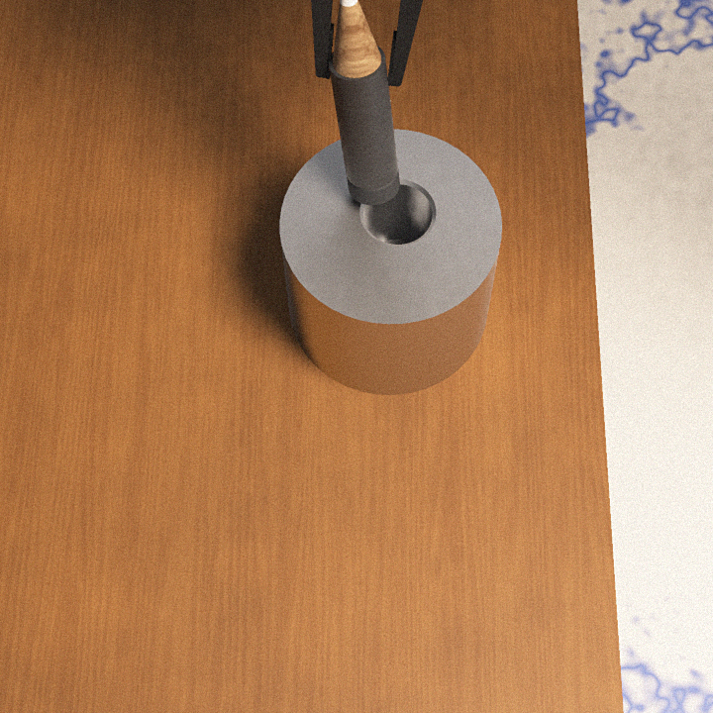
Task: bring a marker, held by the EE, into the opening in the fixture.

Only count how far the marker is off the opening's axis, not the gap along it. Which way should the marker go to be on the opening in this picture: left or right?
right

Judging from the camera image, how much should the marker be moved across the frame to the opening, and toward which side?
8.3 mm toward the right

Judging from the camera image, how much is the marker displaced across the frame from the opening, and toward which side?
8.3 mm toward the left

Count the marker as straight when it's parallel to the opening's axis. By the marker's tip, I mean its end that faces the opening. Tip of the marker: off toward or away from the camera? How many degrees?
Toward, 11°

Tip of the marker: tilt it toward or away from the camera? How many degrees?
Away, 11°

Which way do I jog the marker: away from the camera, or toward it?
toward

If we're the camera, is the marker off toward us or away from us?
away from us

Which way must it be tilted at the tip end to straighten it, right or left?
left

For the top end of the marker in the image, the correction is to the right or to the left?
right
